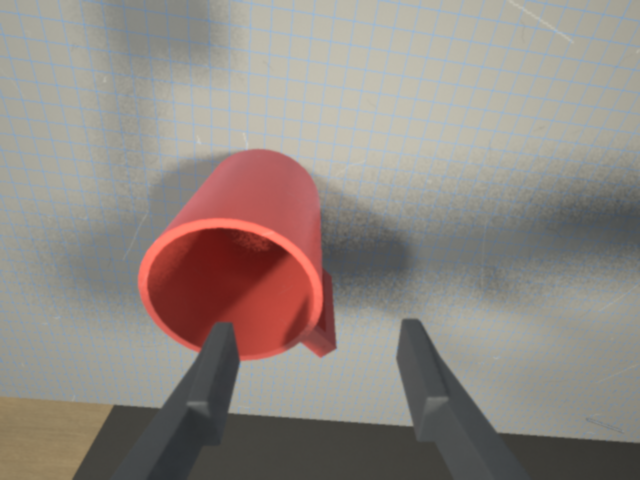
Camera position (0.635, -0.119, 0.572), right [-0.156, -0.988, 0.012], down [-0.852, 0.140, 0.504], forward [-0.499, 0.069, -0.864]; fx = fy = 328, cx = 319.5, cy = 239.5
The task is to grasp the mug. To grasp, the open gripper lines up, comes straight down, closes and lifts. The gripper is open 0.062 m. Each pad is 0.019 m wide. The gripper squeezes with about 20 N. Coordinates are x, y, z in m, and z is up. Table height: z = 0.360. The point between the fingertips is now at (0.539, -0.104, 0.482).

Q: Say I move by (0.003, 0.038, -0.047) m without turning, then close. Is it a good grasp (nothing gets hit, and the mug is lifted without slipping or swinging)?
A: No

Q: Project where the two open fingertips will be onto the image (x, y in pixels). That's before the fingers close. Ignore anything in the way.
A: (182, 275) and (303, 273)

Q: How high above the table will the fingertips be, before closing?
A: 0.075 m
